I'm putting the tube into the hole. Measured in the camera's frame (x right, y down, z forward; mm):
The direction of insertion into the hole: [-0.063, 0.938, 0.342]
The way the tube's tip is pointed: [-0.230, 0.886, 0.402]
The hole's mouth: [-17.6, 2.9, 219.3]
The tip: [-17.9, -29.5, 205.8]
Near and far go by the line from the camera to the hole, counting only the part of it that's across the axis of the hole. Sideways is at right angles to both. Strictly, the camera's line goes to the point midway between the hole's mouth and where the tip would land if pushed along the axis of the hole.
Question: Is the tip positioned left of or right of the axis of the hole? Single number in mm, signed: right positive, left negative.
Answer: -3

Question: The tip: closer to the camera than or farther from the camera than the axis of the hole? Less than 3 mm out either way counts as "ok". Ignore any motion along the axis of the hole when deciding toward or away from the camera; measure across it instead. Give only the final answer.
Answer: ok

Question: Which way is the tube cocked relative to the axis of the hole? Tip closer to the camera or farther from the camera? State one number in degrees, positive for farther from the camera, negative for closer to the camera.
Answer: 5

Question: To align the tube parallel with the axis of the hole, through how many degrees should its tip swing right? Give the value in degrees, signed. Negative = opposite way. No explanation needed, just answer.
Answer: 9
